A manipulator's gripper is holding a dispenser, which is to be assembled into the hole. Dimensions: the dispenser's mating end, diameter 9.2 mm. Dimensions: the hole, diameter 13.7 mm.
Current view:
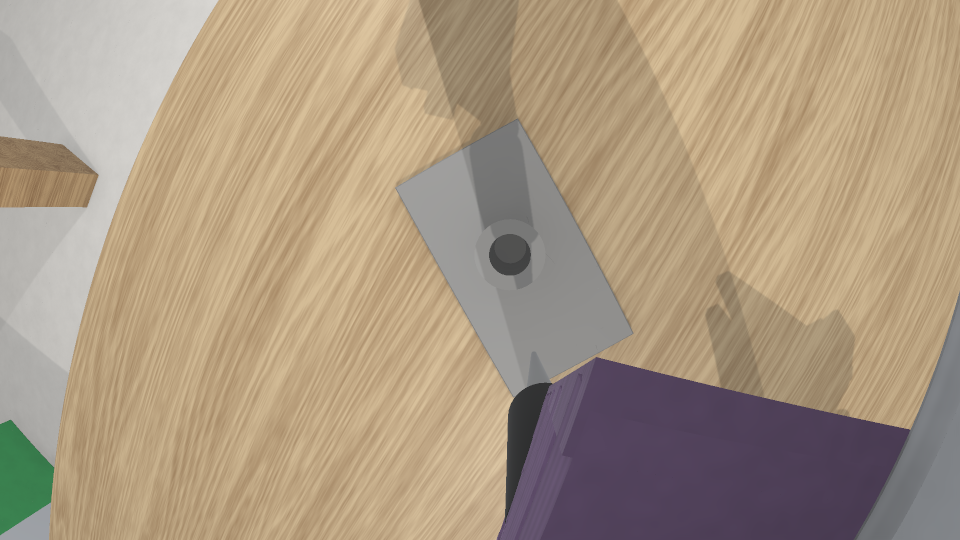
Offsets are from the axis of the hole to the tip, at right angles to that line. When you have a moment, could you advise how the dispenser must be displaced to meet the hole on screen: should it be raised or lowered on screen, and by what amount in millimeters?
Raised, 31 mm

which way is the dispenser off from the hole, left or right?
right

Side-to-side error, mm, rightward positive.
8 mm
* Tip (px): (533, 354)
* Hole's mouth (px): (509, 254)
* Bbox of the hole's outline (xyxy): [489, 234, 530, 275]
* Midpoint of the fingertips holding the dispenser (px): (548, 448)
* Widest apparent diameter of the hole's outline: 42 px
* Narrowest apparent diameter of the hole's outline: 41 px
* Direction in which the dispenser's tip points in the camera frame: [0.05, -0.10, 0.99]
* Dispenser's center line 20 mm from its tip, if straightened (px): (536, 372)
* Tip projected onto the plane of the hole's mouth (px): (533, 348)
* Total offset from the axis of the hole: 32 mm
